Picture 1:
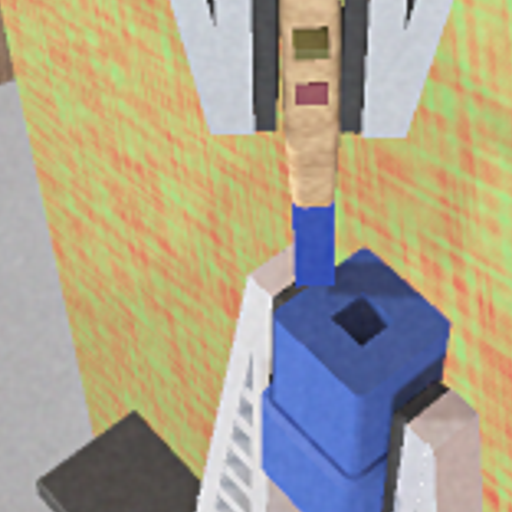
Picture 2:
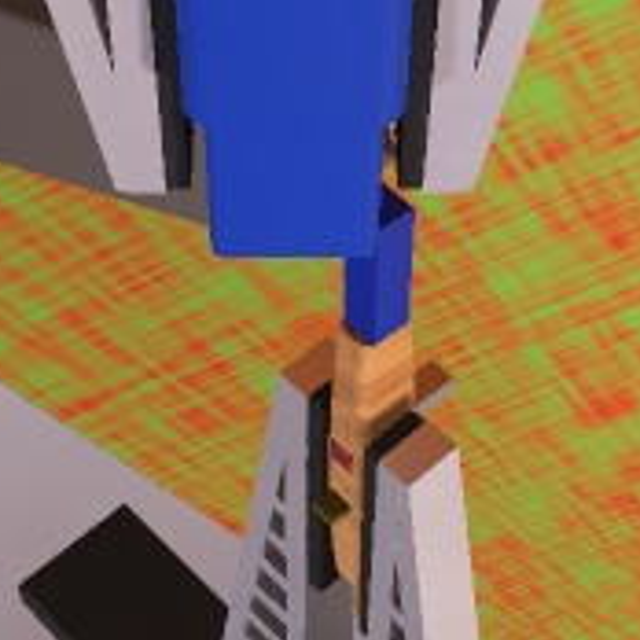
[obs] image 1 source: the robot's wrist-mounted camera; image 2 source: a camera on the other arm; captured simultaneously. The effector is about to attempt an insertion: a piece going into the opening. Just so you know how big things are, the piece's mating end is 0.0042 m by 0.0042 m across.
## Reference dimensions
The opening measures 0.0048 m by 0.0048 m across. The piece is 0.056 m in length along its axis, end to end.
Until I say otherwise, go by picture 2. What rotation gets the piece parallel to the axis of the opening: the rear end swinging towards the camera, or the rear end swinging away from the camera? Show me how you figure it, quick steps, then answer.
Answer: Leading end at (380, 205)
30 mm back along its center line: (371, 416)
If it were straight, that would be at (369, 405)
The difference has a component of 10.2 px towards the camera
At about 8.66 px/mm, that's 10.2 / 8.66 = 1.2 mm
Its rear end leans asin(1.2 / 30) = 2° that way, so its leading end points away from the camera
Final answer: away
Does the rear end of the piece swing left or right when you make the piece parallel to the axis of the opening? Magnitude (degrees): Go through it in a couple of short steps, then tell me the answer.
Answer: Leading end at (380, 205)
30 mm back along its center line: (371, 416)
If it were straight, that would be at (369, 405)
The difference has a component of 2.6 px right
At about 10.34 px/mm, that's 2.6 / 10.34 = 0.3 mm
Its rear end leans asin(0.3 / 30) = 1° that way, so its leading end points left
Final answer: left, 1 deg
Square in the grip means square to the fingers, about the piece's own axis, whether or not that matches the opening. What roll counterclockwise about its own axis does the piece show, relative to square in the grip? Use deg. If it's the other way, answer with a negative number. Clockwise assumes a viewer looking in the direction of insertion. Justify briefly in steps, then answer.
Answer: Across its leading end, its midline runs from (362, 217) to (398, 193)
Square in the fingers, that would run from (362, 218) to (398, 193)
So it's rolled about 2° counterclockwise
Final answer: 2
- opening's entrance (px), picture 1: (362, 319)
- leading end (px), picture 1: (314, 270)
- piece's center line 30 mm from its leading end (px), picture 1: (310, 84)
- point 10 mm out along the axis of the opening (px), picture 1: (367, 263)
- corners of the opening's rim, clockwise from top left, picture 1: (330, 317), (363, 292), (394, 321), (361, 346)
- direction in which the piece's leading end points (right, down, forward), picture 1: [0.02, 0.65, 0.76]
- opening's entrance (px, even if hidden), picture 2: (294, 193)
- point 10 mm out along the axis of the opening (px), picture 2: (294, 267)
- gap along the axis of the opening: 1.3 mm
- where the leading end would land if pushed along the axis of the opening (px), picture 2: (381, 195)
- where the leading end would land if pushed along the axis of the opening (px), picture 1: (314, 277)
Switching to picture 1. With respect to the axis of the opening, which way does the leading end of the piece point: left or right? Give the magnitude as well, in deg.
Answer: right, 2 deg
